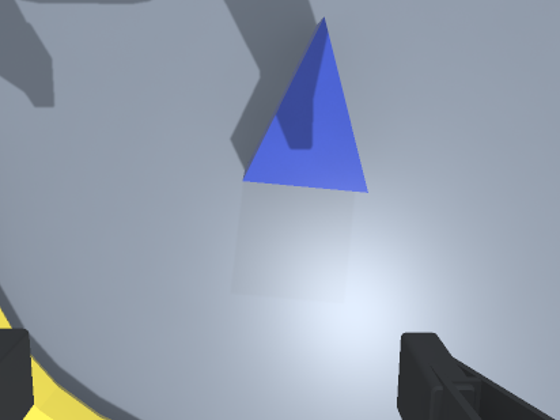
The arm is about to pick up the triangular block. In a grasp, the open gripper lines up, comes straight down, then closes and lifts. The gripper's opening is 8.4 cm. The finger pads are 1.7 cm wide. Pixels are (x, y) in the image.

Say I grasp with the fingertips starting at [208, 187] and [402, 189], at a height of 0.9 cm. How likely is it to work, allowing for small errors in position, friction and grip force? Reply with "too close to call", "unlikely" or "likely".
likely
